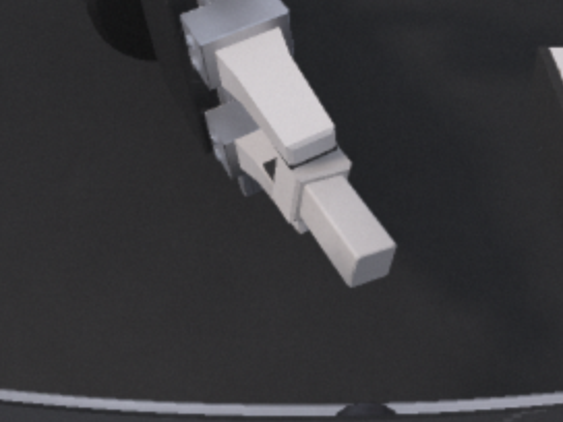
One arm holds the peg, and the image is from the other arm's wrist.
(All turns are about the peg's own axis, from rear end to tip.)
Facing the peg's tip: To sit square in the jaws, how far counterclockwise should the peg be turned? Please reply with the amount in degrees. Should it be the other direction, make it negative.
14
